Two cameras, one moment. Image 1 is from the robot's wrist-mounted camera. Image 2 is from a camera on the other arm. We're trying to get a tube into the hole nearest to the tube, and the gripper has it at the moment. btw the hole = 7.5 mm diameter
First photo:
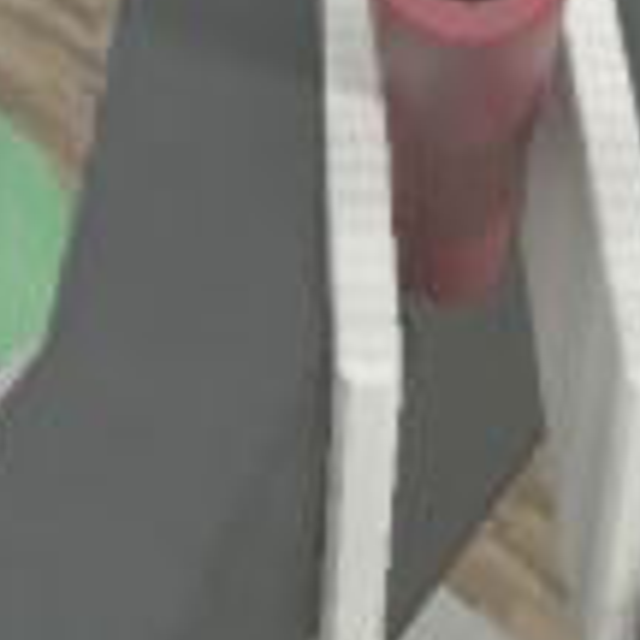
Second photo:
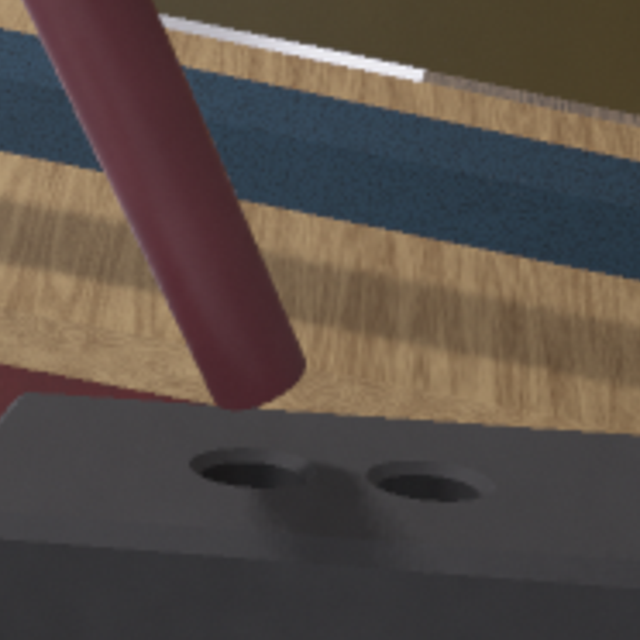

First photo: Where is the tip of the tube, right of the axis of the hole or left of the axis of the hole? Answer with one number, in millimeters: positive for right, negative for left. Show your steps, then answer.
Tip at (449, 256), hole at (445, 220)
Gap along the axis ≈ 6.5 mm
Pushed straight in, it lands at (445, 221)
Its miss has a component of 0.1 px left
Scale that way ≈ 13.24 px/mm
Offset = 0.1 / 13.24 = 0.0 mm
Final answer: 0.0
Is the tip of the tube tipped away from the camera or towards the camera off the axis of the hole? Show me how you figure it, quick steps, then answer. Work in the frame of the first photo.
Tip at (449, 256)
50 mm back along its center line: (455, 168)
If it were straight, that would be at (498, 632)
The difference has a component of 408.8 px towards the camera
At about 16.51 px/mm, that's 408.8 / 16.51 = 24.8 mm
Its rear end leans asin(24.8 / 50) = 30° that way, so its tip points away from the camera
Final answer: away
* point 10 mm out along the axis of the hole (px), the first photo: (452, 275)
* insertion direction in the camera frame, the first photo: [0.04, -0.29, 0.96]
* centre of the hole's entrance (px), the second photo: (252, 467)
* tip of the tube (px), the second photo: (259, 378)
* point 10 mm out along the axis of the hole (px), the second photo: (261, 330)
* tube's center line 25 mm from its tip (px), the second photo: (112, 54)
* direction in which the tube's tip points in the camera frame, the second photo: [0.38, 0.74, 0.56]
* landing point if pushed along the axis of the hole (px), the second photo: (253, 467)
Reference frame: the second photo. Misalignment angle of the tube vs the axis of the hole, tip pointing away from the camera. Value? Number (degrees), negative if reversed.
18
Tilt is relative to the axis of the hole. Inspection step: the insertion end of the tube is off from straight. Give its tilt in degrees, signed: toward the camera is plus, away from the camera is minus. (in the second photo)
-18°
